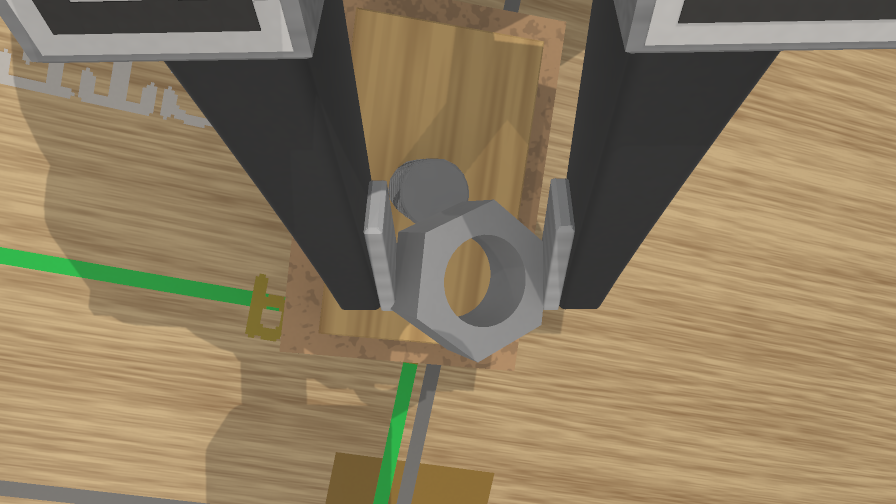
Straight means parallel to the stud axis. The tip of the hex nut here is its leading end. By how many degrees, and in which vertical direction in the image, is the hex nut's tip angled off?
4.2° down
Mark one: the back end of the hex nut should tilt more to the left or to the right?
left
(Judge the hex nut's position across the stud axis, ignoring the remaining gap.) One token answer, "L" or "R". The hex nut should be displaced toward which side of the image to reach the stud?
L
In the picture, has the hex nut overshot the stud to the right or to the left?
It has overshot to the right.
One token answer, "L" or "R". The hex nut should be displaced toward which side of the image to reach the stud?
L
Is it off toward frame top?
No
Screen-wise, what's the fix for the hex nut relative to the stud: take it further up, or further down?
Take it further up on the screen.
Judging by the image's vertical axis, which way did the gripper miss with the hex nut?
Down
